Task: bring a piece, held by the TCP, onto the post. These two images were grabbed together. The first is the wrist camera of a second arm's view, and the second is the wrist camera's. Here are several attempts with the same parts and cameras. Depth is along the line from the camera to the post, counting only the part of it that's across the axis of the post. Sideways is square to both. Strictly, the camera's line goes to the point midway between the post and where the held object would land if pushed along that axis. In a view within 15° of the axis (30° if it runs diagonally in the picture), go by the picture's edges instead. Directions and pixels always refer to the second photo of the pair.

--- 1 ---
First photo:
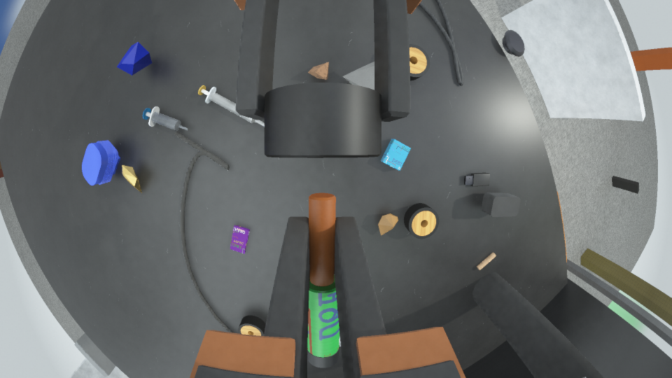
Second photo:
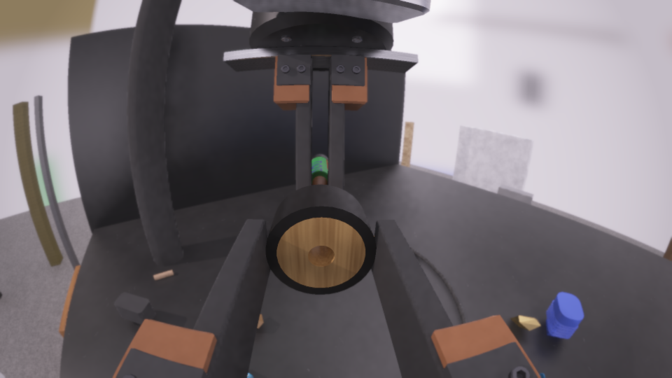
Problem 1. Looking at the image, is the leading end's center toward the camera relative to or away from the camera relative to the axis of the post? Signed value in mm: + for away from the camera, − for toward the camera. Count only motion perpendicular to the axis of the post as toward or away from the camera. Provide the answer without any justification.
+4

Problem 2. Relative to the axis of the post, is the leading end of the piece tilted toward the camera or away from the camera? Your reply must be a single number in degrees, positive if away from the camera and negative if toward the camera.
-0.9

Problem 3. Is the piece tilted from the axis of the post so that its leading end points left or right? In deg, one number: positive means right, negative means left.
-0.8

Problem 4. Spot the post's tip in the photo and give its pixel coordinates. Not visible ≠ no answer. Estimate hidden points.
(320, 206)

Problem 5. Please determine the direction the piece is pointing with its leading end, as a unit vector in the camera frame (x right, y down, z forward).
[-0.08, -0.37, 0.93]

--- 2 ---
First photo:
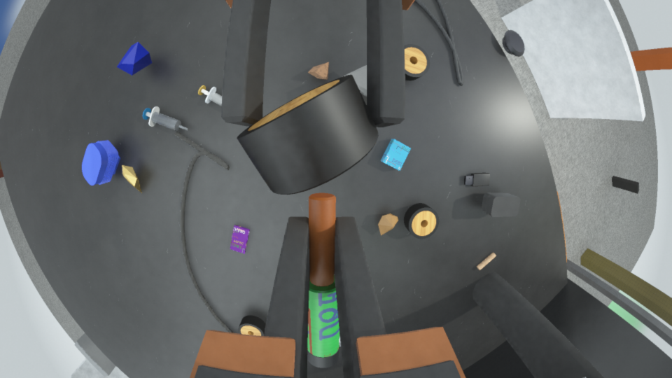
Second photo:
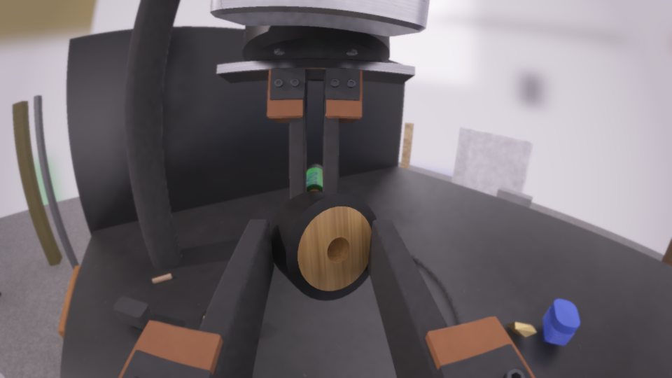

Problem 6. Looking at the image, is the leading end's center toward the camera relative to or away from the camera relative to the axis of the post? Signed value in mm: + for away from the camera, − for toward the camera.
0

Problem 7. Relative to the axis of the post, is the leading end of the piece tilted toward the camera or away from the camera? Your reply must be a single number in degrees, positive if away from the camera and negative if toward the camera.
+18.5

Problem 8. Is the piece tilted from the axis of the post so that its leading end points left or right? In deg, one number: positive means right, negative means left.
-27.2

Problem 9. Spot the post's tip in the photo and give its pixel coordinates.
(313, 223)

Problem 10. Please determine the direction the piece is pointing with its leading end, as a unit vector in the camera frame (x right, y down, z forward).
[-0.53, -0.06, 0.85]

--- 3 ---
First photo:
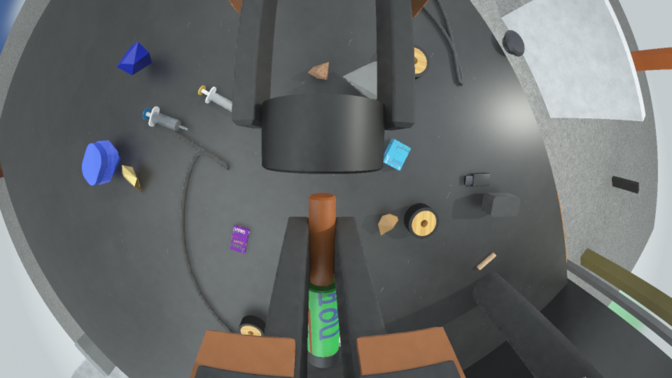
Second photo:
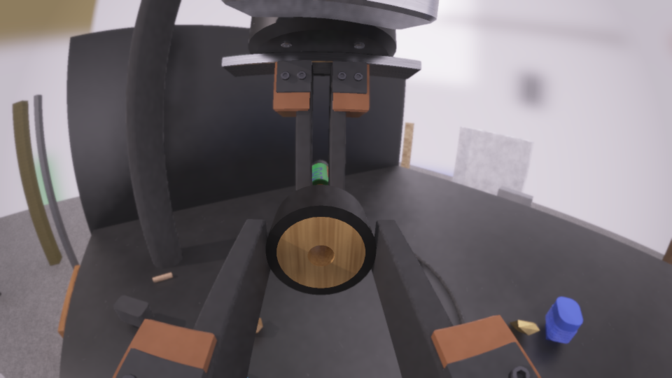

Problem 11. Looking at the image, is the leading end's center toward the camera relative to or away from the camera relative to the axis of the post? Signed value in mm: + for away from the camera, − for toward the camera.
0

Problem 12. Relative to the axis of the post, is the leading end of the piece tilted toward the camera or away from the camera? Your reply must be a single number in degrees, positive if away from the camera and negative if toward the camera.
0.0

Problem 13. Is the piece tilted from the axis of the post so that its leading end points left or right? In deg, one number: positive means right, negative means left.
0.0

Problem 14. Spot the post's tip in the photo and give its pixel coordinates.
(320, 217)

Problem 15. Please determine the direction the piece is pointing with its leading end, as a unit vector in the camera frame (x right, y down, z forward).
[-0.06, -0.35, 0.93]

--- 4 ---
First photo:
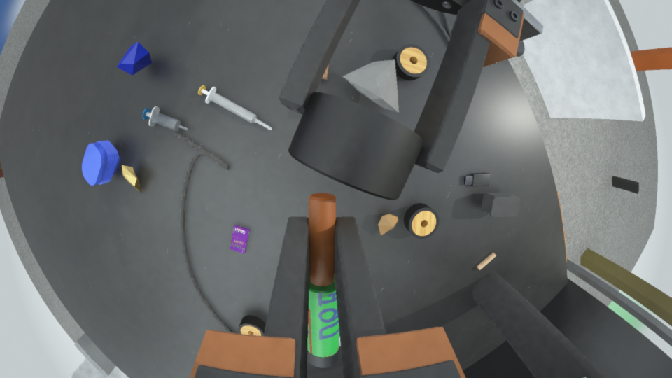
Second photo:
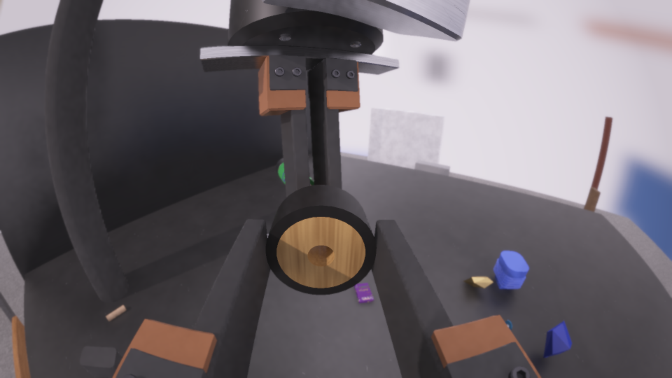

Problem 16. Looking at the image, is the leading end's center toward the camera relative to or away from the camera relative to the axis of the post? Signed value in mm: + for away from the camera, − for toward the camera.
-4

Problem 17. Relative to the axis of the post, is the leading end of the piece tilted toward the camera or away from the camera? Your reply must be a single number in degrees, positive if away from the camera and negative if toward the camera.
+14.5

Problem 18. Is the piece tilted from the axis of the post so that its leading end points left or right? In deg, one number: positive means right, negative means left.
+16.6

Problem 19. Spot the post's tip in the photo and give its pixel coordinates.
(328, 217)

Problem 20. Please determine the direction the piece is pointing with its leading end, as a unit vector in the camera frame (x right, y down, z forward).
[-0.06, -0.35, 0.93]

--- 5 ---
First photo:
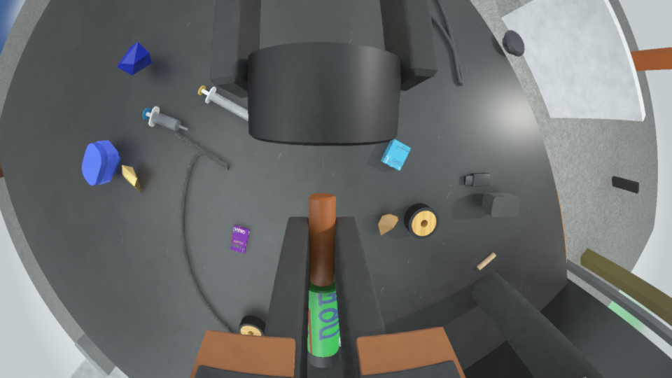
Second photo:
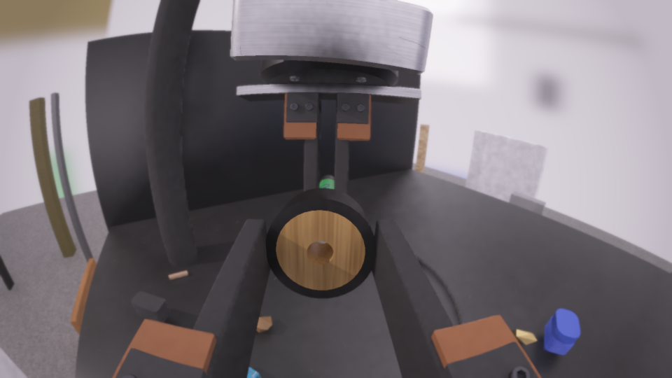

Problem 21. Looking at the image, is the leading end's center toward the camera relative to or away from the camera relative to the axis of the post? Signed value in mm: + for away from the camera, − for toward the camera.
-14

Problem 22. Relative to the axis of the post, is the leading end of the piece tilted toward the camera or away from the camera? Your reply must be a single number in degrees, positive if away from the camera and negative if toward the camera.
+10.4

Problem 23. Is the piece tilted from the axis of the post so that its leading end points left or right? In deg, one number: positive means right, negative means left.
+0.8

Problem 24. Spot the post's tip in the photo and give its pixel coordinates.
(324, 234)

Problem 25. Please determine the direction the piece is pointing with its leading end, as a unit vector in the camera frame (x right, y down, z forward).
[0.00, -0.18, 0.98]

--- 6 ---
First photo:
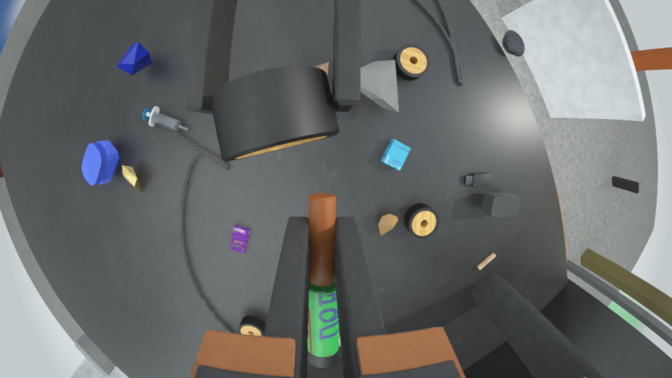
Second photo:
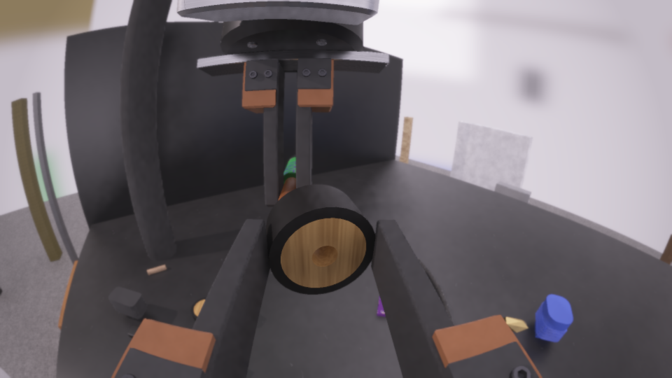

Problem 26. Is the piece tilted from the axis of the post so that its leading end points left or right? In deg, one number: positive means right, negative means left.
-13.5

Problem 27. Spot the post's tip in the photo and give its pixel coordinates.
(285, 209)

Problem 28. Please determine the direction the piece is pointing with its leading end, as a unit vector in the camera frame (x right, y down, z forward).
[-0.29, -0.39, 0.87]
